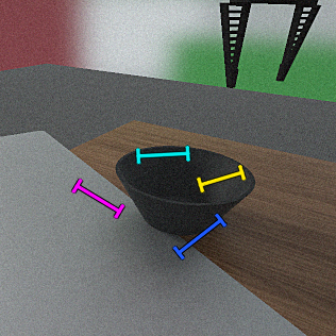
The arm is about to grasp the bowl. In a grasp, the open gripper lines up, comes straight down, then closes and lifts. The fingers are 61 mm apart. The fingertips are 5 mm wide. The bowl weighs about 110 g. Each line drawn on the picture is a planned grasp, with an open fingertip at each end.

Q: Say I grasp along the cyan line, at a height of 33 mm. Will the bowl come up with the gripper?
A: No.
